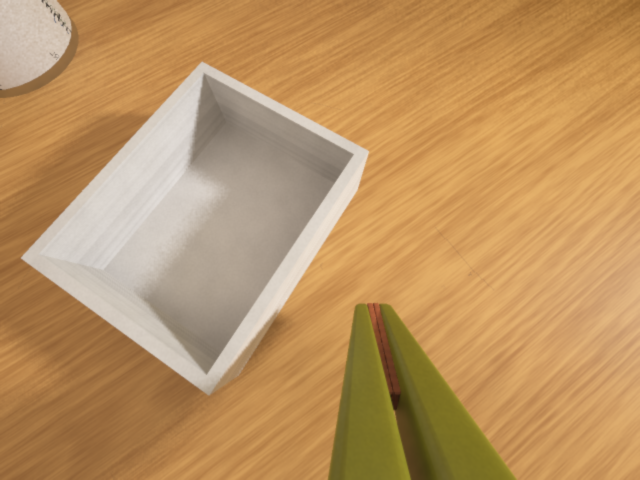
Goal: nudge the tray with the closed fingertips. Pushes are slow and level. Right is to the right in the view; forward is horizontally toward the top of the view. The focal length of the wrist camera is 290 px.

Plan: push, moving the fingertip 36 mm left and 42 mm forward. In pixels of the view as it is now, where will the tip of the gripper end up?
(275, 200)

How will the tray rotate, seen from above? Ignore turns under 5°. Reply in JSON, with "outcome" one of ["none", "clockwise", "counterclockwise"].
{"outcome": "counterclockwise"}

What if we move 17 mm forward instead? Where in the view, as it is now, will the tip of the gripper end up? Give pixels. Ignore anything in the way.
(369, 261)

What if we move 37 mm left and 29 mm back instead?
(260, 402)

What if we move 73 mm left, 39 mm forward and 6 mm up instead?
(169, 199)
